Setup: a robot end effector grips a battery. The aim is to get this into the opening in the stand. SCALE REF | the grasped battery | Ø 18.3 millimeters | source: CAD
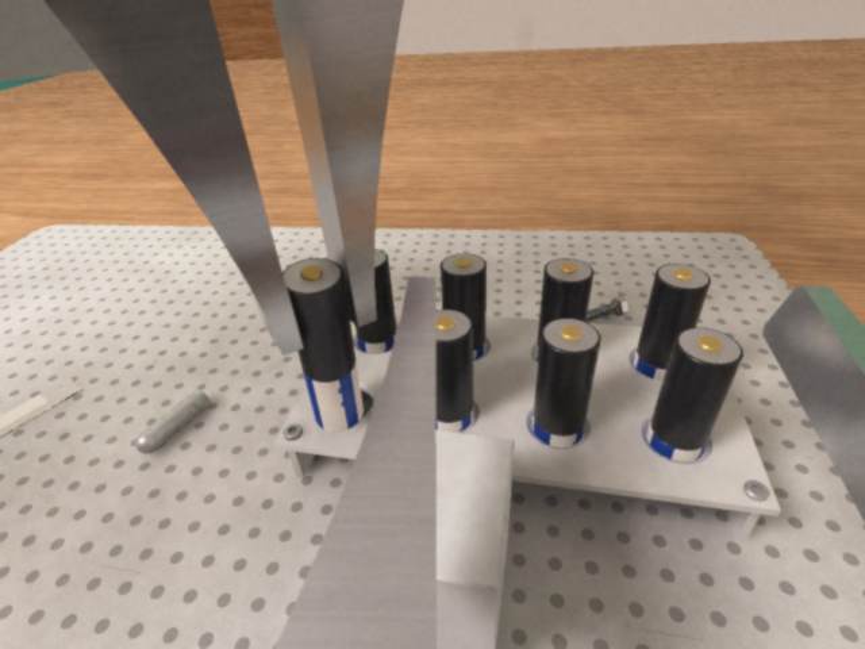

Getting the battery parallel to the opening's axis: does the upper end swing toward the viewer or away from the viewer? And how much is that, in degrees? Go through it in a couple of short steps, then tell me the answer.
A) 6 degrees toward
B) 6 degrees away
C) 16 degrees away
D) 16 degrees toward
Bottom at [339, 412]
50 mm back along its center line: [319, 313]
If it were straight, that would be at [313, 304]
The difference has a component of 9.7 px toward the viewer
At about 1.73 px/mm, that's 9.7 / 1.73 = 5.6 mm
Its upper end leans asin(5.6 / 50) = 6° that way, so its bottom points away from the viewer
=> B

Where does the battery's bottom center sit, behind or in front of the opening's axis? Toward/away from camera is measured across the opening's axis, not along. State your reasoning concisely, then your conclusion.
Bottom at [339, 412], opening at [349, 400]
Gap along the axis ≈ 1.1 mm
Pushed straight in, it lands at [339, 414]
Its miss has a component of 11.2 px toward the viewer
Scale that way ≈ 1.82 px/mm
Offset = 11.2 / 1.82 = 6.2 mm
=> in front

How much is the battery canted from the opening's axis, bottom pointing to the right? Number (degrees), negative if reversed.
-1

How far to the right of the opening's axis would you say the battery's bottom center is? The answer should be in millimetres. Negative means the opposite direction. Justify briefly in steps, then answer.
Bottom at [339, 412], opening at [349, 400]
Gap along the axis ≈ 1.1 mm
Pushed straight in, it lands at [339, 414]
Its miss has a component of 12.1 px to the left
Scale that way ≈ 2.64 px/mm
Offset = 12.1 / 2.64 = 4.6 mm
=> -4.6
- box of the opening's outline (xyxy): [325, 384, 372, 418]
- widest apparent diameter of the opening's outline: 48 px
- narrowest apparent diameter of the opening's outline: 33 px
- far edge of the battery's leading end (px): [335, 394]
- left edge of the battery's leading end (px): [315, 418]
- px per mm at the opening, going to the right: 2.6
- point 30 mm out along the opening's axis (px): [336, 341]
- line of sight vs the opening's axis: 46 degrees
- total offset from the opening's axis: 7.7 mm
